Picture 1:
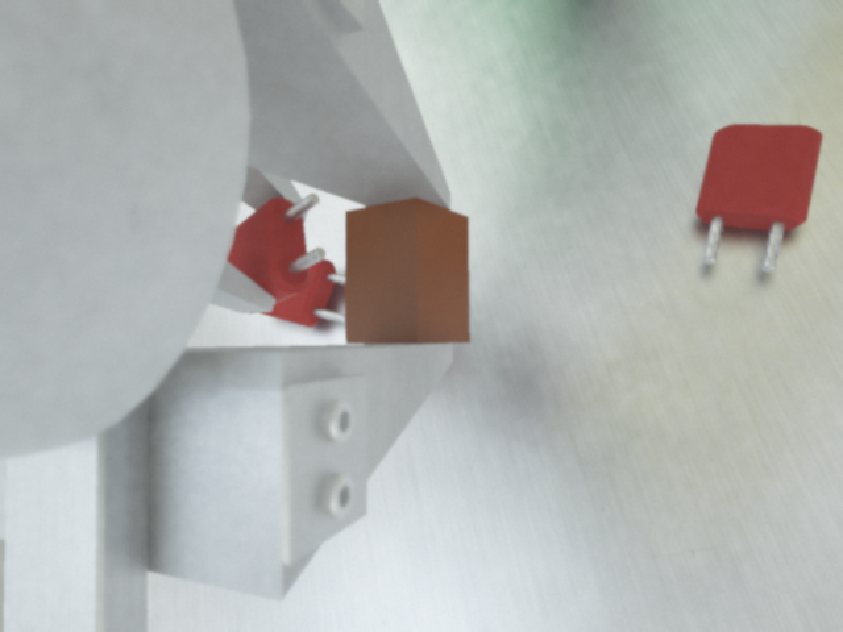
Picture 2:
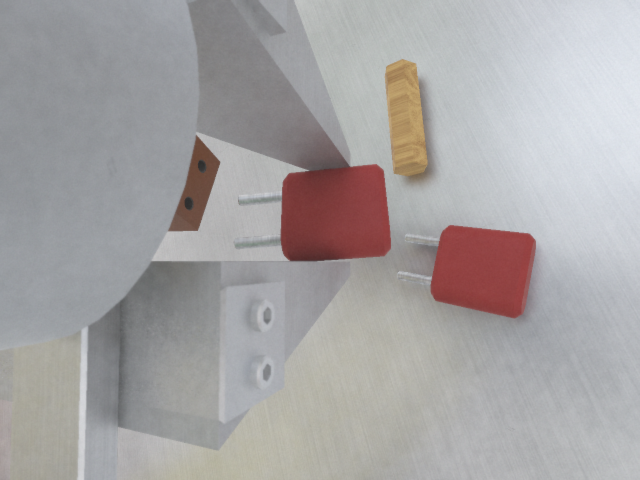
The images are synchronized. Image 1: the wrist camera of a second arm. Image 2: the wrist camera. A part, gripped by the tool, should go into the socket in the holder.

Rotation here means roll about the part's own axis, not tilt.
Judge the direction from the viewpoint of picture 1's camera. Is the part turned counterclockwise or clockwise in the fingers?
counterclockwise
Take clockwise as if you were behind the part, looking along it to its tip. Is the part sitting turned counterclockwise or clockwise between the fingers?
clockwise
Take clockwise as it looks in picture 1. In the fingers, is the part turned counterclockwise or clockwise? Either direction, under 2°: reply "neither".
counterclockwise
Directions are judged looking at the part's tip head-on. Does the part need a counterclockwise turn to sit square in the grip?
no
